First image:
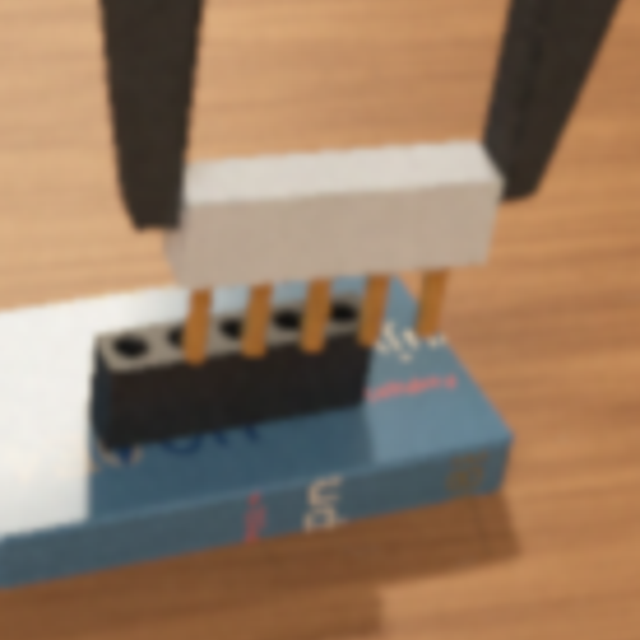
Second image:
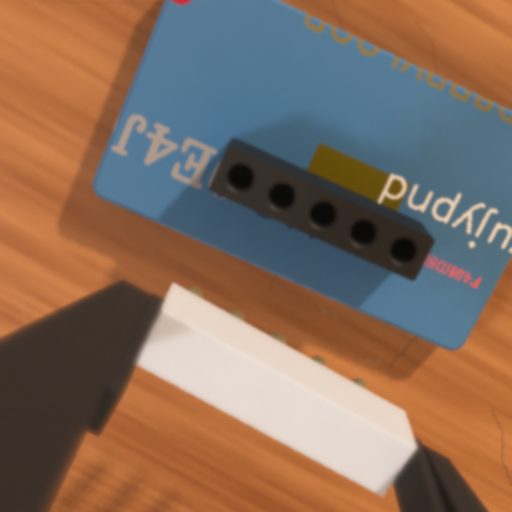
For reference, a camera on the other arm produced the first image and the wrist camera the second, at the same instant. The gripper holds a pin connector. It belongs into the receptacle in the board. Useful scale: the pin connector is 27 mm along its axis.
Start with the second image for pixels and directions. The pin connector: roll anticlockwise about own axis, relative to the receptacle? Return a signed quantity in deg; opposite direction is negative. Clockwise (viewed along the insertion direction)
-6
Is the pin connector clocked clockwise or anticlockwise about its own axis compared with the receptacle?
clockwise
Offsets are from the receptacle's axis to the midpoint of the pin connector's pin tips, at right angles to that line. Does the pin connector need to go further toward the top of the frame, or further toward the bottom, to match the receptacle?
Further toward the top
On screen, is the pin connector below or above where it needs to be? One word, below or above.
below
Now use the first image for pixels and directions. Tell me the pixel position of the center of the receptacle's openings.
(237, 329)
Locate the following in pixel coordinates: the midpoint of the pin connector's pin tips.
(310, 343)
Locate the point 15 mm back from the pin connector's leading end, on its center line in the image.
(325, 249)
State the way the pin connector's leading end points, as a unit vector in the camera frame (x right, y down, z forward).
[-0.09, 0.79, 0.61]
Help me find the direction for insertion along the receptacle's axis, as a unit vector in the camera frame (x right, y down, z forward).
[-0.09, 0.79, 0.61]
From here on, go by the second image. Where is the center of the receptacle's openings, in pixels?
(323, 215)
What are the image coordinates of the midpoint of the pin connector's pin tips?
(276, 341)
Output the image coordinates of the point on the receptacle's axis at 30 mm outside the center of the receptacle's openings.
(332, 255)
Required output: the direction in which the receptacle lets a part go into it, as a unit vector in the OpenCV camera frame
[0.00, -0.26, 0.97]
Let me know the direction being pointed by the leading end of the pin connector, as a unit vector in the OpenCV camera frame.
[0.00, -0.26, 0.97]
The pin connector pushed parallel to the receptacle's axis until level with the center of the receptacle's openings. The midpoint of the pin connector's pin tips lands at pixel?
(276, 317)
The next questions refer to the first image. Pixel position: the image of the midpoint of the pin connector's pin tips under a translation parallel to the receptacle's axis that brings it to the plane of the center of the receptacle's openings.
(298, 420)
